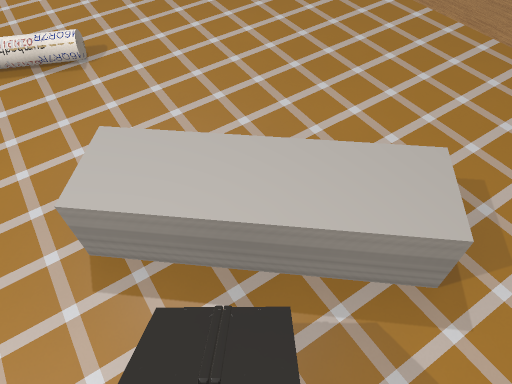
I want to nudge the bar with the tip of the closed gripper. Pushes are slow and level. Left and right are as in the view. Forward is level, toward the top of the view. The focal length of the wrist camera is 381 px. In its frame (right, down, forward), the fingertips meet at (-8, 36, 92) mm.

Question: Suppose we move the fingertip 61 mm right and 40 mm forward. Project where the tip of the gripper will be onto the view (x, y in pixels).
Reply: (433, 205)

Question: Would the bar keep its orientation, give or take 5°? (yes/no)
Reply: no
